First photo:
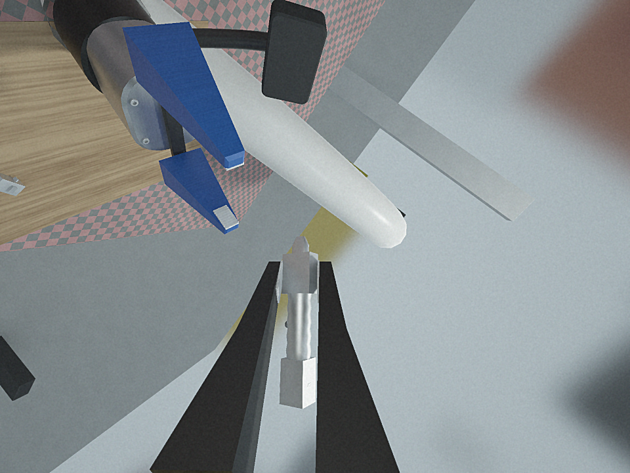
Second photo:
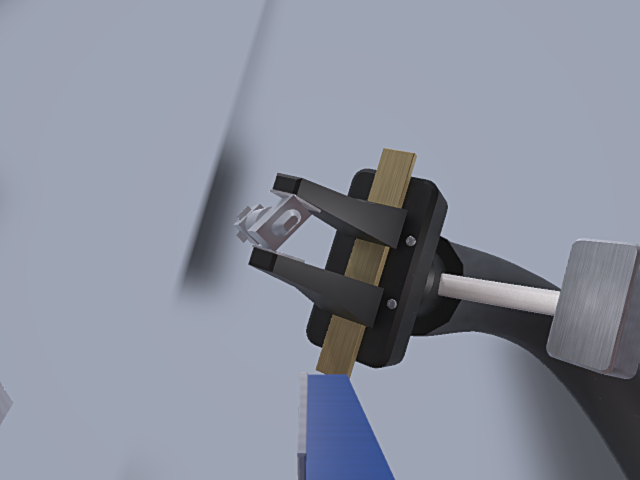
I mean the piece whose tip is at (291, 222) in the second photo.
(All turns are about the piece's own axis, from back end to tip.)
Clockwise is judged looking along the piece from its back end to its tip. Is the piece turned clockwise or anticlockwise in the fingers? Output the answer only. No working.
Anticlockwise
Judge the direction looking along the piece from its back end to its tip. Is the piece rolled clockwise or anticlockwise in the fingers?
Anticlockwise
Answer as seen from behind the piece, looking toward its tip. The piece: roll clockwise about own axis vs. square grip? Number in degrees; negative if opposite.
-28.1
